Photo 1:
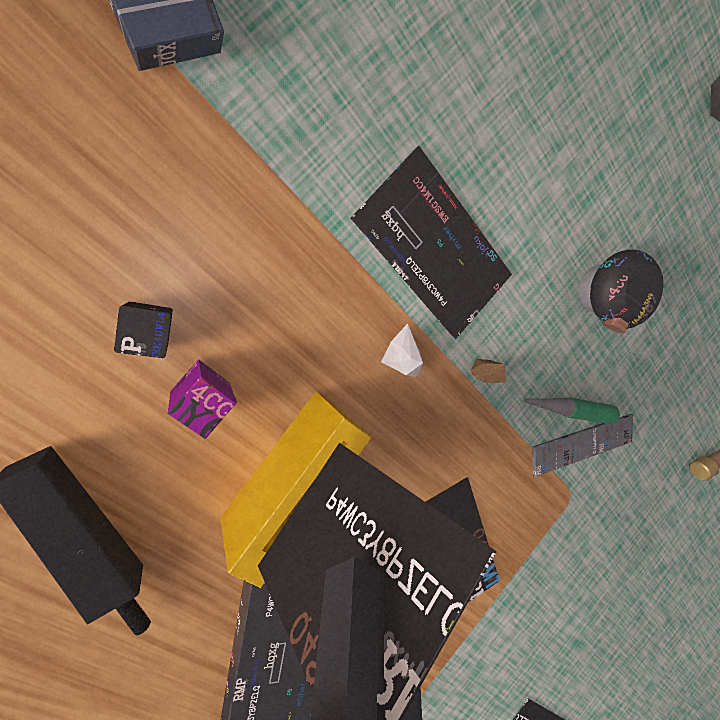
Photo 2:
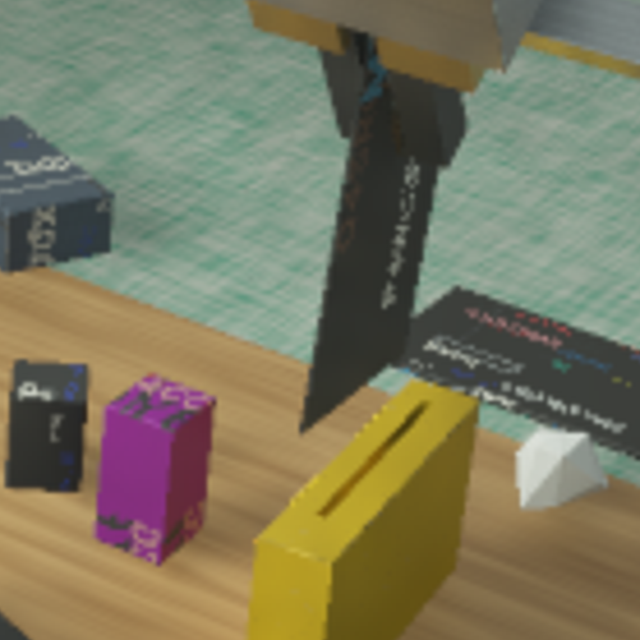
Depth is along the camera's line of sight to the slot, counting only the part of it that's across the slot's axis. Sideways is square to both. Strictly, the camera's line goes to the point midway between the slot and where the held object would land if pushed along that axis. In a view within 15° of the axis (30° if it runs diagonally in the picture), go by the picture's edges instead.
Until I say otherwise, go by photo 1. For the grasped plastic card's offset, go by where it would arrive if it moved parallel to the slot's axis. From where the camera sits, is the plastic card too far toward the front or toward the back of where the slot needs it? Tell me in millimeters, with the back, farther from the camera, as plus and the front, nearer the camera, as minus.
-6.4 mm
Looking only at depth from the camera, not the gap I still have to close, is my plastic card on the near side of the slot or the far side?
It's on the near side.
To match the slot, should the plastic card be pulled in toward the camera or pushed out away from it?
Pushed out
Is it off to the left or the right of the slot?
left
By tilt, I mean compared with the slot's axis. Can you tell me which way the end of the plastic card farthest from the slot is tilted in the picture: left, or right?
Right
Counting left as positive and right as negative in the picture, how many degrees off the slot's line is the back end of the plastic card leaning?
-6°
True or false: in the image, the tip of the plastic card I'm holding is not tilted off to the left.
False
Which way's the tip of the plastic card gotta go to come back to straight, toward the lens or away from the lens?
Toward
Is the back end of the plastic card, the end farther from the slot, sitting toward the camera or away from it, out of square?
Toward the camera
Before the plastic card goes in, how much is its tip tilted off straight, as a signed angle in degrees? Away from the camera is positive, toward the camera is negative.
+2°
